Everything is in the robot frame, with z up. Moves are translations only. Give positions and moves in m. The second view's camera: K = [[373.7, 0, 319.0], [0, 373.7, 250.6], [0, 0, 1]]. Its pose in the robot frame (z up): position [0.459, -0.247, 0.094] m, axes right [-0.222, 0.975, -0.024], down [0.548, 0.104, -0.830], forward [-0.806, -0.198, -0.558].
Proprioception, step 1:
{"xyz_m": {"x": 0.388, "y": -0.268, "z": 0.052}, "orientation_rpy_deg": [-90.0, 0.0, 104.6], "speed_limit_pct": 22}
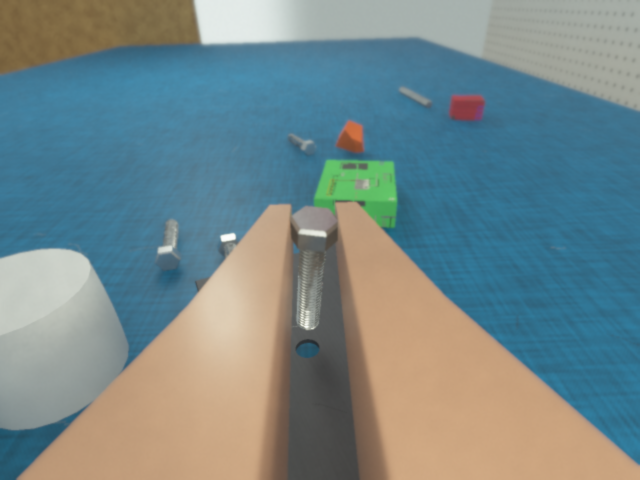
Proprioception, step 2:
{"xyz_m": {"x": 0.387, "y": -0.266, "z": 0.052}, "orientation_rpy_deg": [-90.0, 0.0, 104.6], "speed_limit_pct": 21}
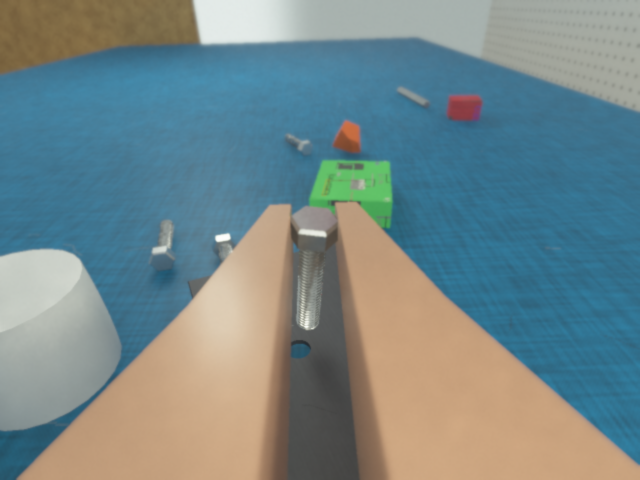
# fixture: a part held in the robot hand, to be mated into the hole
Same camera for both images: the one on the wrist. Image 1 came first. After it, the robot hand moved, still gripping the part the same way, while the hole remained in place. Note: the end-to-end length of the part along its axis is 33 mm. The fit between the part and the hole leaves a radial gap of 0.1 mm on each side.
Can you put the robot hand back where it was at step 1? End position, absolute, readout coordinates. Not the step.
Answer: {"x": 0.388, "y": -0.268, "z": 0.052}

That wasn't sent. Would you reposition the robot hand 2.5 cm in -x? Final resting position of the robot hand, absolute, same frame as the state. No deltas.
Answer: {"x": 0.362, "y": -0.266, "z": 0.052}
